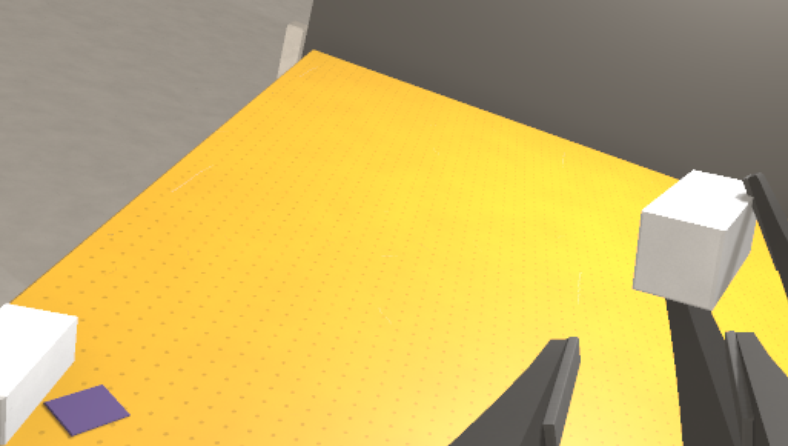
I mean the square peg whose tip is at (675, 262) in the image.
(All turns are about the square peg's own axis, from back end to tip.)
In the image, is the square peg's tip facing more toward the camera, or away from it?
toward

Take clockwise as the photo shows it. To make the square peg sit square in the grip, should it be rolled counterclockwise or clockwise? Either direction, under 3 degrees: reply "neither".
counterclockwise

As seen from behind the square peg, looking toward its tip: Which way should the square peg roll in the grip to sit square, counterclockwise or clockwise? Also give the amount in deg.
31 degrees clockwise

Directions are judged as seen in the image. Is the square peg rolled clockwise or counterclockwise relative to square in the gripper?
clockwise

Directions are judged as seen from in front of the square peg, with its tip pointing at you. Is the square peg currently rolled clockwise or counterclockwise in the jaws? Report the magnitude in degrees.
31 degrees clockwise
